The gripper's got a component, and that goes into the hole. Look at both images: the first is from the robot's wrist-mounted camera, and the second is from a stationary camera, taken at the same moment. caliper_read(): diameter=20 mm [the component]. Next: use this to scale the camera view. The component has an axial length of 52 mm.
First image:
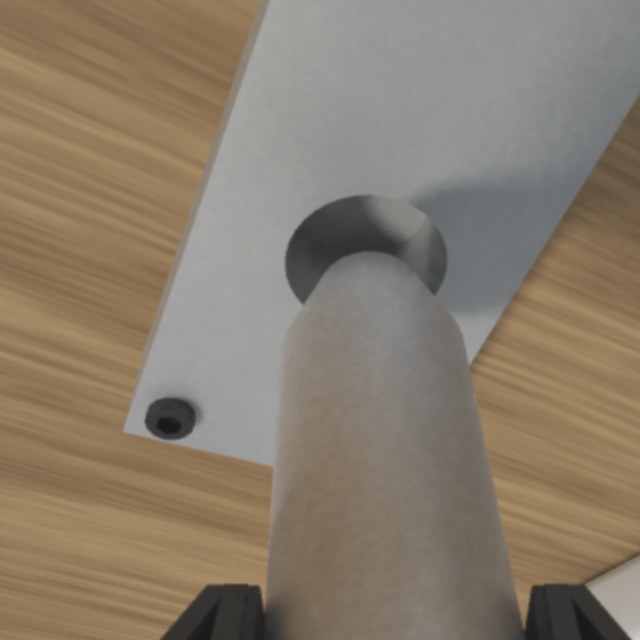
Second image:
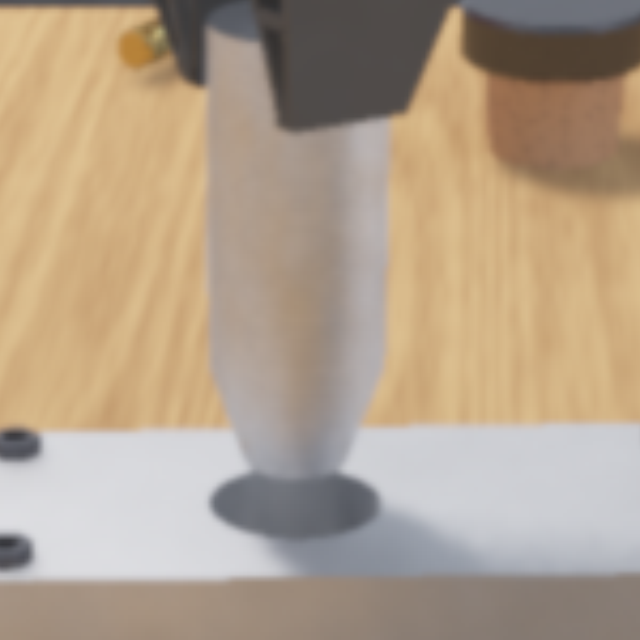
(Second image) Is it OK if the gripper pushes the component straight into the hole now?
Yes. It's lined up and straight, so slide it straight in.

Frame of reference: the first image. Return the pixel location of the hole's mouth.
(366, 265)

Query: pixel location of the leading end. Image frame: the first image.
(368, 292)

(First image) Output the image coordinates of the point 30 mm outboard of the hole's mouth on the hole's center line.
(379, 443)

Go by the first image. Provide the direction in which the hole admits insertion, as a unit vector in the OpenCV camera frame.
[-0.07, -0.60, 0.80]

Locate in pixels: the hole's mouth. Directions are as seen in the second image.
(295, 502)

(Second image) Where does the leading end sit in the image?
(295, 457)

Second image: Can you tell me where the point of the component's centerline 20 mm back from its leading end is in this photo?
(296, 297)

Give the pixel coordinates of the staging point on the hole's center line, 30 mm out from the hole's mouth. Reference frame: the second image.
(297, 262)

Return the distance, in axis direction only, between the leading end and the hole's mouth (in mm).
5.7

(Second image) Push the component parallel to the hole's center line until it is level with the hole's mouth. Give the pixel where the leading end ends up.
(295, 502)

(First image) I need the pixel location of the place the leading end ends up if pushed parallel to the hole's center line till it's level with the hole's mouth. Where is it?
(366, 265)

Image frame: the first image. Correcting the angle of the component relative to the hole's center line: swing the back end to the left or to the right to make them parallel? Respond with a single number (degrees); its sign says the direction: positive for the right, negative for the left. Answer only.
0
